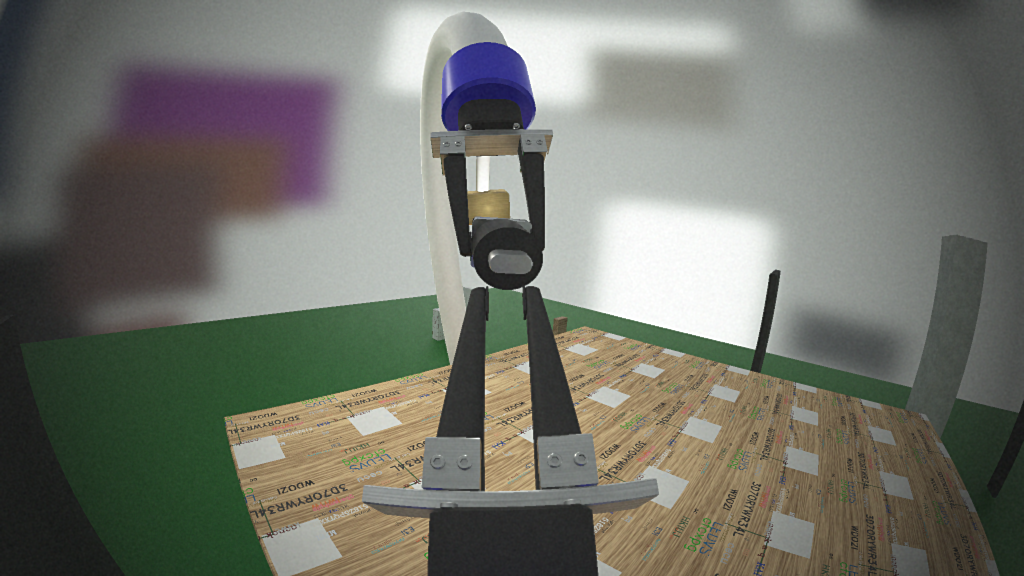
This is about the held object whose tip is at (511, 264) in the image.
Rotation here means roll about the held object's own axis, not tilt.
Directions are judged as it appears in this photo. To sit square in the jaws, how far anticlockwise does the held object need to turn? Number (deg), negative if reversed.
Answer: 6.2

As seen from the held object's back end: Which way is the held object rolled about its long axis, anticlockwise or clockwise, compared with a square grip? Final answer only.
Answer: Anticlockwise

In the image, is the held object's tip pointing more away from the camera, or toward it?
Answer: Toward

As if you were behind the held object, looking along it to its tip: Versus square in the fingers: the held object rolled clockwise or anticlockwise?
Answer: Anticlockwise
